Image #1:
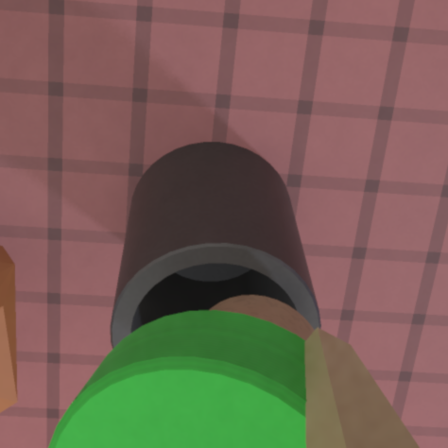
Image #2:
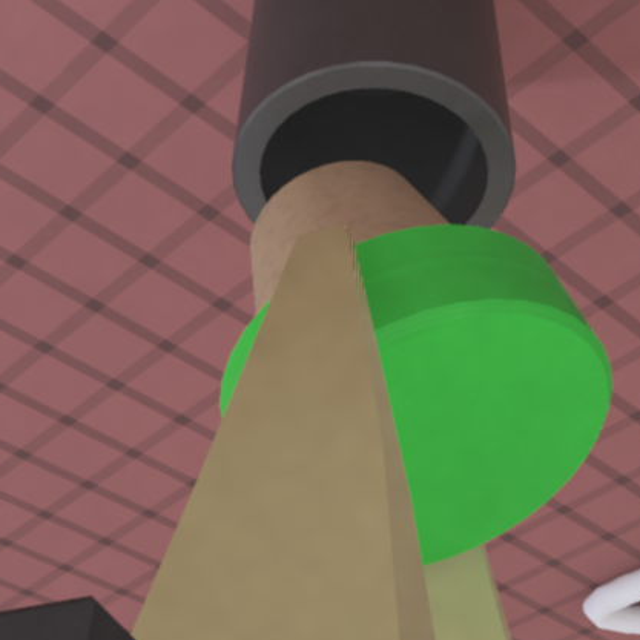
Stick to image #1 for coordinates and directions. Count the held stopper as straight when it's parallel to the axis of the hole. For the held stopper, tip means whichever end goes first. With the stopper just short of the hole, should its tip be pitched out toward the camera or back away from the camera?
Out toward the camera

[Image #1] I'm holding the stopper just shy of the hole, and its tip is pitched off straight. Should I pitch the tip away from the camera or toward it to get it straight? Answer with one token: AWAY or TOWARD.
TOWARD

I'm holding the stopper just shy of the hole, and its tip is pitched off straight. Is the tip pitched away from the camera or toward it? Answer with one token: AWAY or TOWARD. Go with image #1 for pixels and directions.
AWAY

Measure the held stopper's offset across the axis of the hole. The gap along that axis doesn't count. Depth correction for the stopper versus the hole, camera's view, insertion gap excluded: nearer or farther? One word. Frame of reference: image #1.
nearer

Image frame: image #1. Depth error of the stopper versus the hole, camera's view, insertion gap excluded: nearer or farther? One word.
farther

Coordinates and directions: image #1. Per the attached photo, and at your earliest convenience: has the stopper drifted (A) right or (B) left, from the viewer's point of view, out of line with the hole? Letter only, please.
A

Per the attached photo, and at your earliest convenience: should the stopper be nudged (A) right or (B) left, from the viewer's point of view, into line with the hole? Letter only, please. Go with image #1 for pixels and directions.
B

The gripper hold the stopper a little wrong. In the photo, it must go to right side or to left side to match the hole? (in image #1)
Left side

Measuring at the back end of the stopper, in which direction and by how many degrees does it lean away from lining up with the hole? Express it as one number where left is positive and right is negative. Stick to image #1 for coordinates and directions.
+14°
